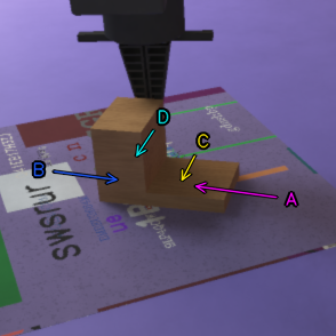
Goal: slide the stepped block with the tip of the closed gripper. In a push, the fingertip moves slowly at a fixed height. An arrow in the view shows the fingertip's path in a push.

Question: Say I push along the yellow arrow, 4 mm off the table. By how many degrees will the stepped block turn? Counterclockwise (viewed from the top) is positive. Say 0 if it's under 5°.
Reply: -24
